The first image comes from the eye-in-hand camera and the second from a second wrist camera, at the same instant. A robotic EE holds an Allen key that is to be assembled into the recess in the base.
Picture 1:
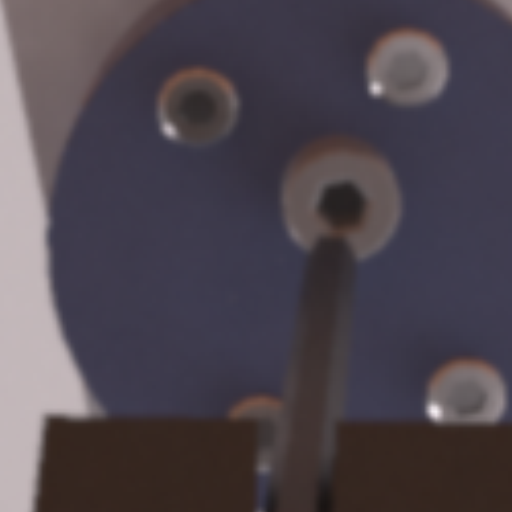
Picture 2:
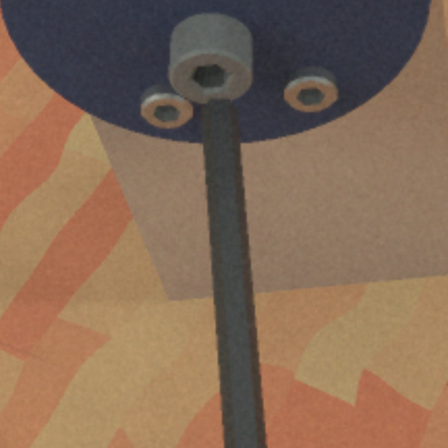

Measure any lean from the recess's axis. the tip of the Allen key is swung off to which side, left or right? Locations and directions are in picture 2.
left
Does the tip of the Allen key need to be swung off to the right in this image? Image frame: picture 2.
Yes.
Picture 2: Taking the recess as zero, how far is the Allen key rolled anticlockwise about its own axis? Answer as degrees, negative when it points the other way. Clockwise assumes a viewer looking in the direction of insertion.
-12
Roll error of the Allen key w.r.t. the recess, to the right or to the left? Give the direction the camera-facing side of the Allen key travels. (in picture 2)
Right
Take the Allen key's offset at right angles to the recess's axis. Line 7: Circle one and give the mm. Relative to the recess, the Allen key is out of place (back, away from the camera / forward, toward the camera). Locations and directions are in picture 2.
Forward, toward the camera, 2.6 mm
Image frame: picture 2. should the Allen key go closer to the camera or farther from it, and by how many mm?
farther from the camera, 2.6 mm
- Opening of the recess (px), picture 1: [341, 206]
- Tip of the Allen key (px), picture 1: [332, 255]
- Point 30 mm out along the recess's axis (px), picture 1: [361, 305]
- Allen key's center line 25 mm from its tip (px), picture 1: [319, 350]
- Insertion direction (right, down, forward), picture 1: [-0.01, -0.17, 0.99]
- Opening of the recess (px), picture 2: [210, 79]
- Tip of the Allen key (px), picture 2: [218, 107]
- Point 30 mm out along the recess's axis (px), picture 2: [205, 298]
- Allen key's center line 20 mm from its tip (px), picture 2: [230, 253]
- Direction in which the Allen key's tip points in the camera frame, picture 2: [-0.07, -0.81, 0.58]
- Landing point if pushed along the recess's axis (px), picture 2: [219, 64]
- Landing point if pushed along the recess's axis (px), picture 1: [328, 236]
